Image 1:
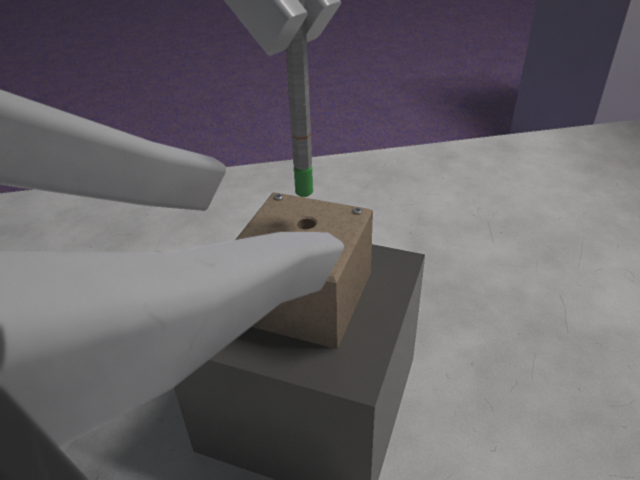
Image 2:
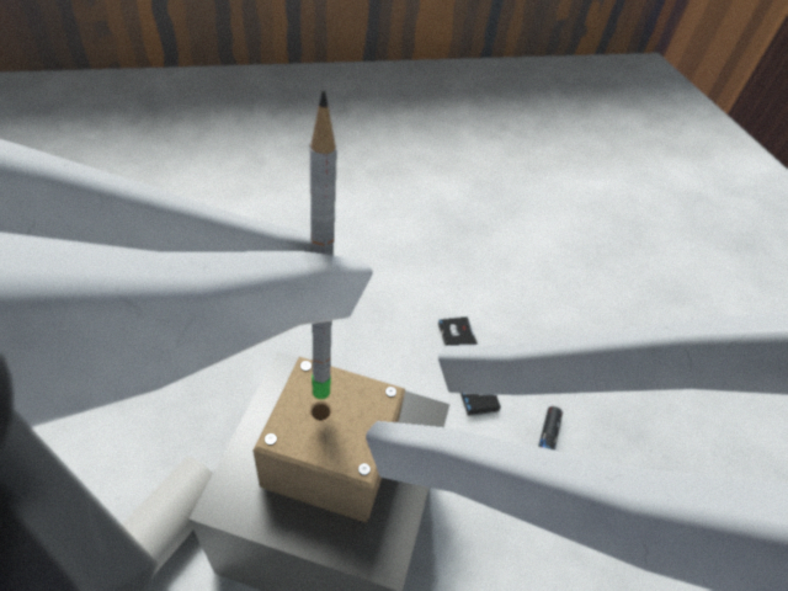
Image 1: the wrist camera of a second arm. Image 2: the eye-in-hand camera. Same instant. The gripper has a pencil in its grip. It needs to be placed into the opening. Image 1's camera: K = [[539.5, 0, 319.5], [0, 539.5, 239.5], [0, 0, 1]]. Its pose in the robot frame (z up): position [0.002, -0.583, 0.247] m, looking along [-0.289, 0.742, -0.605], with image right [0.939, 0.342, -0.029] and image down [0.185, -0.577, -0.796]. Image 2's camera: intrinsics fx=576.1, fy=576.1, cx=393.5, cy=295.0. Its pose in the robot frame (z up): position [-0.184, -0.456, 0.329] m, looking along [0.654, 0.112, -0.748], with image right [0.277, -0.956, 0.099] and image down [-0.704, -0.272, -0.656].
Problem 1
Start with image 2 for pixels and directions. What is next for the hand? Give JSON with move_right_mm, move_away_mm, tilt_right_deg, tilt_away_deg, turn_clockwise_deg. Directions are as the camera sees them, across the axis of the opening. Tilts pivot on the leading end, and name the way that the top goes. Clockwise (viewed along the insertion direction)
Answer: {"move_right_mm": -0.1, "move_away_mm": 0.1, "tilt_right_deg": 0, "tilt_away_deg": 0, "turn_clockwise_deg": 0}
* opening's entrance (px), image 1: (306, 222)
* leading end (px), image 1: (304, 193)
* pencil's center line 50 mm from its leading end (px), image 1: (297, 71)
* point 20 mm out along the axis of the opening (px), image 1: (303, 181)
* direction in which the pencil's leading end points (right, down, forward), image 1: [0.03, 0.80, 0.61]
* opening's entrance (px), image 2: (320, 411)
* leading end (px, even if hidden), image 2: (321, 393)
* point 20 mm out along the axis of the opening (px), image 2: (321, 385)
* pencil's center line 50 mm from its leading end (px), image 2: (321, 313)
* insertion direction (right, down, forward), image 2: [-0.10, 0.66, 0.75]
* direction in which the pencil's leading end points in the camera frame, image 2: [-0.10, 0.66, 0.75]
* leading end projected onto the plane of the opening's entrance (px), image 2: (321, 411)
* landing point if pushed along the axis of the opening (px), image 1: (305, 222)
